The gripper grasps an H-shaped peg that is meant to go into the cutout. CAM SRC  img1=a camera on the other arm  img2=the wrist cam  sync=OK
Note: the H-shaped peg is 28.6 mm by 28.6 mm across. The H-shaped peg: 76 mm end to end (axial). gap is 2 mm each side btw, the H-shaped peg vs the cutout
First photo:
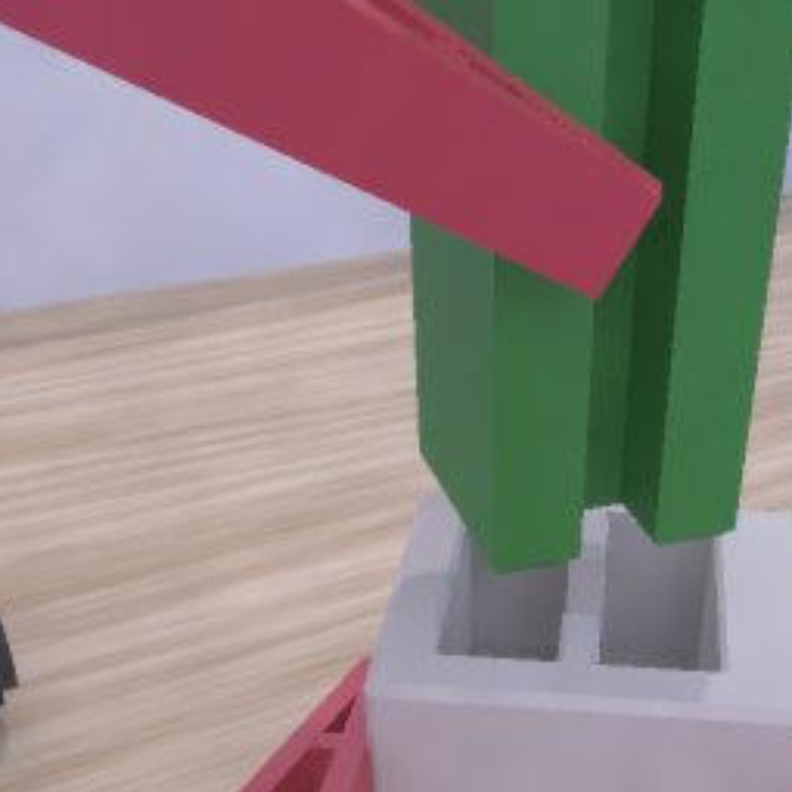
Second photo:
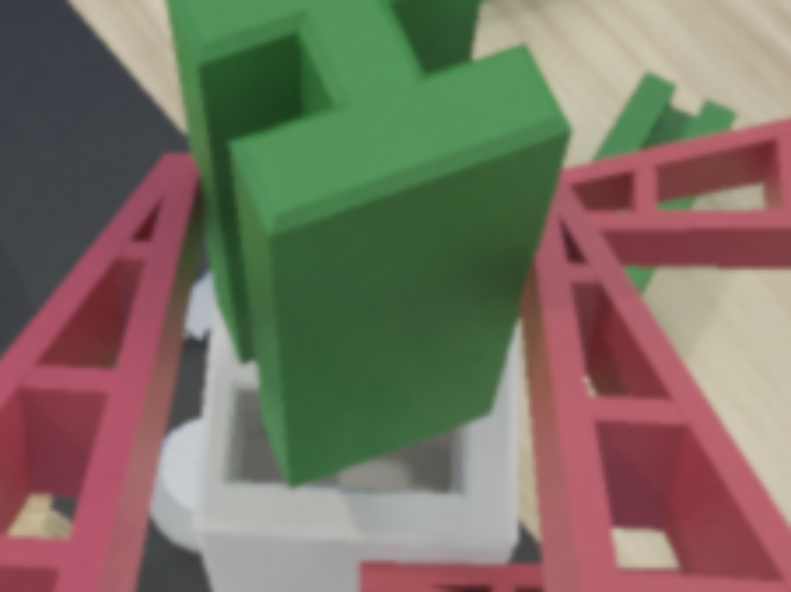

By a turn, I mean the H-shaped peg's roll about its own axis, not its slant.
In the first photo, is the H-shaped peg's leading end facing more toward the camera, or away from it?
away
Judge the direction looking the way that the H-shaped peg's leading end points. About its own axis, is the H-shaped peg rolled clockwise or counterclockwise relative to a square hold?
counterclockwise
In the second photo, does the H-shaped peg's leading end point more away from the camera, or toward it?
away
